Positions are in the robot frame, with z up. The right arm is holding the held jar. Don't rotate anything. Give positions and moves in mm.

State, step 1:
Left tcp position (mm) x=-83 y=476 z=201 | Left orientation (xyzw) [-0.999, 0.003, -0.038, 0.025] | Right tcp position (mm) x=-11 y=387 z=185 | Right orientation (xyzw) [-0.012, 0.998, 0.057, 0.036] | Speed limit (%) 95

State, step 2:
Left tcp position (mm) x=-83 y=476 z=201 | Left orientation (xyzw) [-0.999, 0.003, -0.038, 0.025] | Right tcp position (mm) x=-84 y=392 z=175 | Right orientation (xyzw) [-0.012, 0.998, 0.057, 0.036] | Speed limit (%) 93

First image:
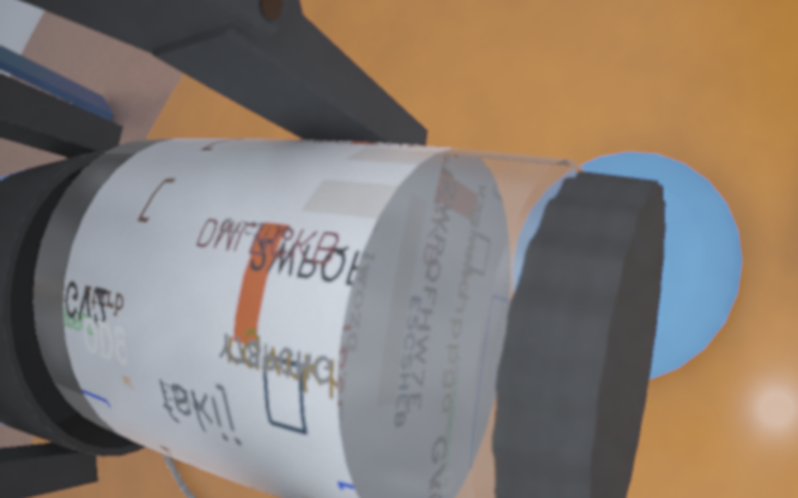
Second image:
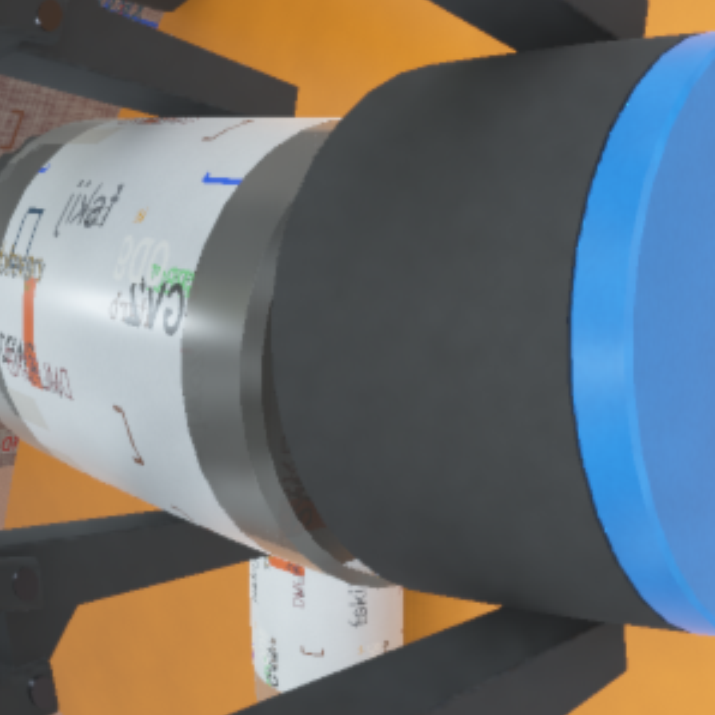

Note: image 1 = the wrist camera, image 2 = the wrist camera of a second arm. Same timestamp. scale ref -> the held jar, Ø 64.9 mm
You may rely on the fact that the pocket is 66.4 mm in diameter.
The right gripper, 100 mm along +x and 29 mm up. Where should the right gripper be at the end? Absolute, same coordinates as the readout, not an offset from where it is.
x=16 y=392 z=204
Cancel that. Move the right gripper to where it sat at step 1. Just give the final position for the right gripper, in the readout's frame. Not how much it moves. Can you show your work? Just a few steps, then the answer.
Now at x=-84 y=392 z=175
Move by x=73 y=-5 z=10
x: -84 + 73 = -11
y: 392 - 5 = 387
z: 175 + 10 = 185
Final answer: x=-11 y=387 z=185
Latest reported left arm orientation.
[-0.999, 0.003, -0.038, 0.025]
